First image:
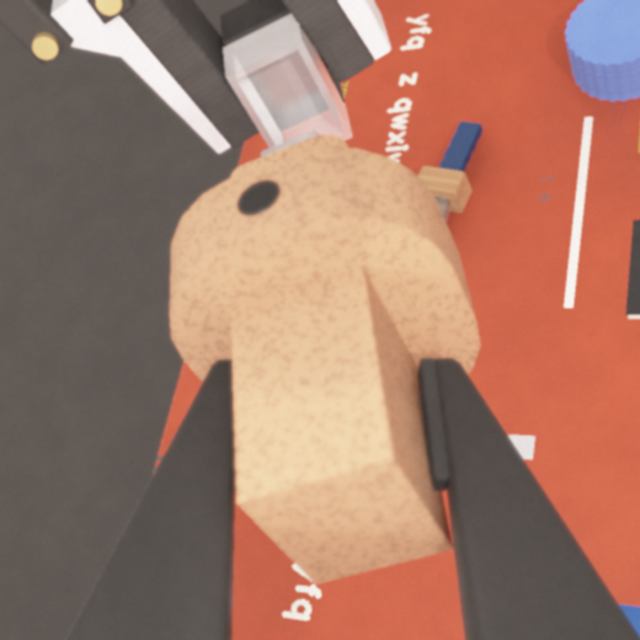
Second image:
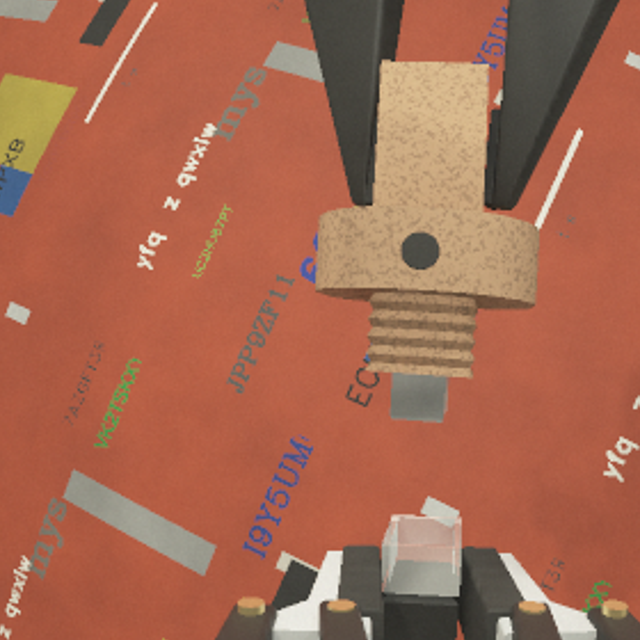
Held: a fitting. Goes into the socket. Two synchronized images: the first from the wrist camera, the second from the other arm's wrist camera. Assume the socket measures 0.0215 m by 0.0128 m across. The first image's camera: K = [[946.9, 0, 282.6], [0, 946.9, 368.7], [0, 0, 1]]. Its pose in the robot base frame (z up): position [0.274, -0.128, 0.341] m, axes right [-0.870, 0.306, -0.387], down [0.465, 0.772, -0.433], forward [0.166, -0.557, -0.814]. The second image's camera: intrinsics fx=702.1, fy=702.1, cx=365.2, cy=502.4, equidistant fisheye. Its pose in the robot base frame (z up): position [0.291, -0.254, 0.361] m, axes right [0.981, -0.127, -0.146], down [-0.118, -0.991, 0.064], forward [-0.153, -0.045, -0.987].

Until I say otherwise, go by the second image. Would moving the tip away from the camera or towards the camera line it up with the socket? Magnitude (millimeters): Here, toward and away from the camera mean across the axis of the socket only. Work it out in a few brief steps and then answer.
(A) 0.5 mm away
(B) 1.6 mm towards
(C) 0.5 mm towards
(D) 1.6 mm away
The second image: tip at (419, 416), socket at (424, 530)
The first image: tip at (309, 177), socket at (291, 108)
Let g be the gap along the axis, d the offset away from the second image's camera, and s the offset to the right in the second image
s ≈ -1.8 mm
In the second image it looks 23.1 mm out along the axis: 0.97 g + 0.26 d = 23.1
In the first image it looks 12.1 mm out along the axis: 0.57 g + 0.77 d + 0.27 s = 12.1
Solving: g = 24.2 mm, d = -1.6 mm
Final answer: D
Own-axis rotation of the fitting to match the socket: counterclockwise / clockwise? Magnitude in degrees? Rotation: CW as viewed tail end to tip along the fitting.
2 degrees counterclockwise
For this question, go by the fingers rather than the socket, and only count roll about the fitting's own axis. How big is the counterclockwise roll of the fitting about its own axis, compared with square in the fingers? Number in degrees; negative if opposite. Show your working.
Across its tip, its midline runs from (396, 414) to (443, 417)
Square in the fingers, that would run from (399, 413) to (441, 418)
So it's rolled about 24° counterclockwise
Final answer: 24
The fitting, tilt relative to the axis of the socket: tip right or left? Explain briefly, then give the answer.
Tip at (419, 416)
50 mm back along its center line: (434, 172)
If it were straight, that would be at (425, 172)
The difference has a component of 9.0 px right
At about 4.98 px/mm, that's 9.0 / 4.98 = 1.8 mm
Its tail end leans asin(1.8 / 50) = 2° that way, so its tip points left
Final answer: left
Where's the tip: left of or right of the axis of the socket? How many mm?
1.8 mm left
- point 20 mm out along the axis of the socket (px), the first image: (302, 173)
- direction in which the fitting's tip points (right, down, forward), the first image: [-0.06, -0.77, 0.63]
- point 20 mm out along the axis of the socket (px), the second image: (428, 436)
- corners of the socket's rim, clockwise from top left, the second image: (398, 516), (454, 519), (454, 546), (389, 542)
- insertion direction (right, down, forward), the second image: [-0.02, 0.97, 0.23]
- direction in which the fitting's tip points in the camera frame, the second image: [-0.05, 0.97, 0.23]
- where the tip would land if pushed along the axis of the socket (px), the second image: (415, 532)
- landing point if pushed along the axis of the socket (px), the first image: (295, 97)
